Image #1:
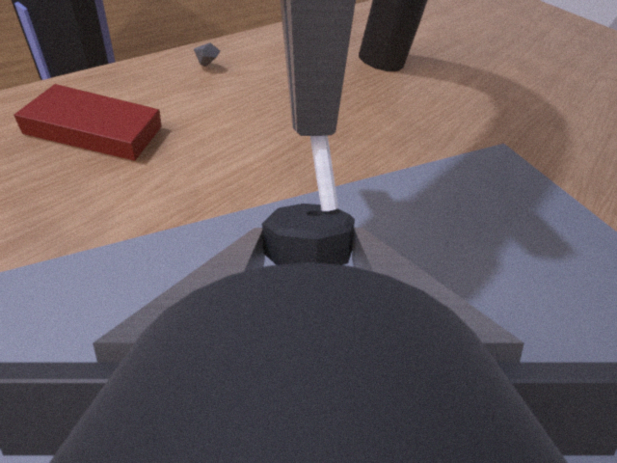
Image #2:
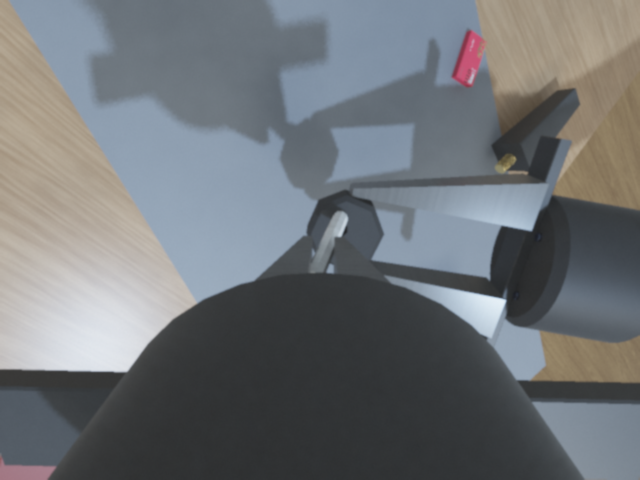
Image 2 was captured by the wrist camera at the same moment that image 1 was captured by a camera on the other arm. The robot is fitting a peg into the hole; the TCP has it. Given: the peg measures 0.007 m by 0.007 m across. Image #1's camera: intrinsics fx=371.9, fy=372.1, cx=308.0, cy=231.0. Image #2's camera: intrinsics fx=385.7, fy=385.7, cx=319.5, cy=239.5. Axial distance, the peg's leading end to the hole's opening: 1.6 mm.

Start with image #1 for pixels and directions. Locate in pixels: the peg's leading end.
(330, 209)
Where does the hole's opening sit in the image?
(315, 213)
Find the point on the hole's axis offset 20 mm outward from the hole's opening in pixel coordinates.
(315, 169)
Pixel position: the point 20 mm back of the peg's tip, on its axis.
(323, 164)
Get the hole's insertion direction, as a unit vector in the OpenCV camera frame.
[-0.01, 0.93, 0.38]
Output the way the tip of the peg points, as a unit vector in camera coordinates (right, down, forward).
[0.16, 0.97, 0.19]
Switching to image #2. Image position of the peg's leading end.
(340, 217)
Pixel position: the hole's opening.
(340, 229)
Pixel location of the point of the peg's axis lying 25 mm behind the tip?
(330, 239)
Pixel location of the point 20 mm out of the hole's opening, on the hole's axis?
(341, 242)
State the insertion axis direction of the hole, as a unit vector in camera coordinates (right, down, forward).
[0.01, -0.34, 0.94]
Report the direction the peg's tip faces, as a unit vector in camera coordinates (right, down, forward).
[0.23, -0.45, 0.86]
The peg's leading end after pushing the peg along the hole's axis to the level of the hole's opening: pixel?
(340, 216)
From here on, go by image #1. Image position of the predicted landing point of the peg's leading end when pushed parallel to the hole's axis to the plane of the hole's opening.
(329, 212)
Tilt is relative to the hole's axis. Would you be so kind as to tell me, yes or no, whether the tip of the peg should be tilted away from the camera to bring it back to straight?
Yes
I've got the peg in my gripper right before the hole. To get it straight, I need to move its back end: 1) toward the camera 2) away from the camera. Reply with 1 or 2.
1
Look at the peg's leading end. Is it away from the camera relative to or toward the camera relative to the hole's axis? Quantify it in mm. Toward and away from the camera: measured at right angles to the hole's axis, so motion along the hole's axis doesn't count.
Away, 1.5 mm
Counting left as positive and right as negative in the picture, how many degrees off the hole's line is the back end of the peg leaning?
10.1°
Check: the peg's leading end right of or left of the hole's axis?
Right
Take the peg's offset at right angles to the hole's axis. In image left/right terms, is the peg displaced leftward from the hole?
No
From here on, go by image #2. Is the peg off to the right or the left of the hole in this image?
The right
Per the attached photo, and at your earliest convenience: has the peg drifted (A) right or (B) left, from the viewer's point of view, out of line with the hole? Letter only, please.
A
